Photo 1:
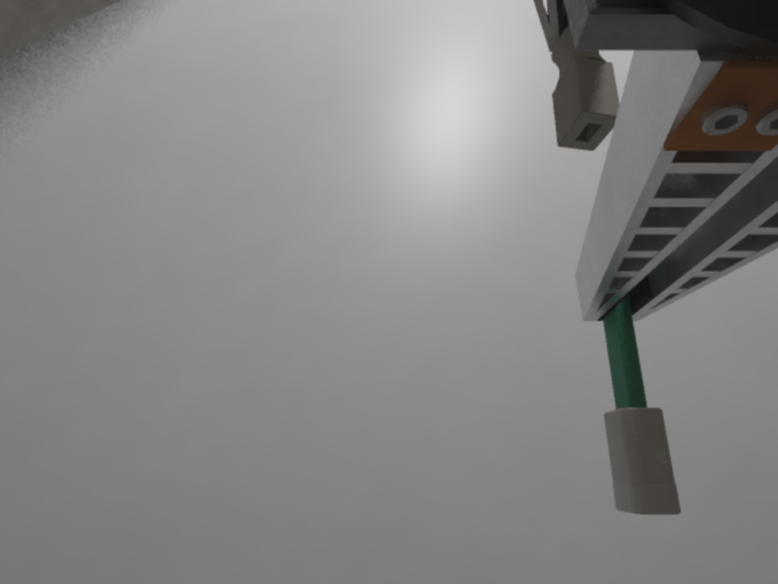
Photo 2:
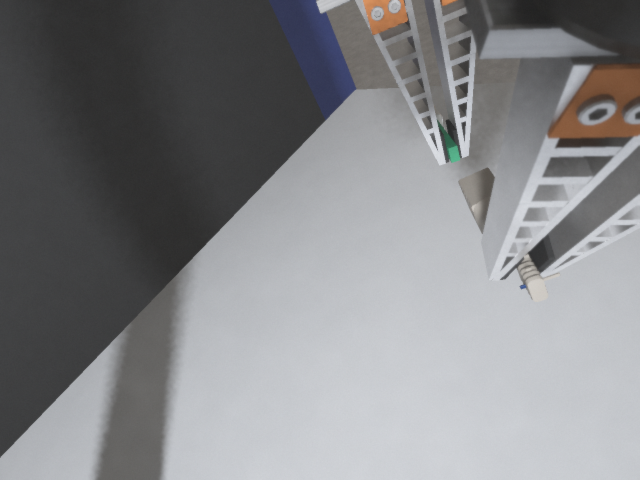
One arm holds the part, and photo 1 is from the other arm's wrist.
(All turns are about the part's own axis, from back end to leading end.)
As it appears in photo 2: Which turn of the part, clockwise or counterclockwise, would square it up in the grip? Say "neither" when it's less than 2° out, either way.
Clockwise

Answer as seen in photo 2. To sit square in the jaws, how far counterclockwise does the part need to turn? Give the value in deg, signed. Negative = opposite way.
-28

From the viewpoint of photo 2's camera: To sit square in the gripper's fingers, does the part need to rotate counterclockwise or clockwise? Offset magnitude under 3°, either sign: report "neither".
Clockwise

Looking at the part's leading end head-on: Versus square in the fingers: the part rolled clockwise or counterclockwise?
Clockwise
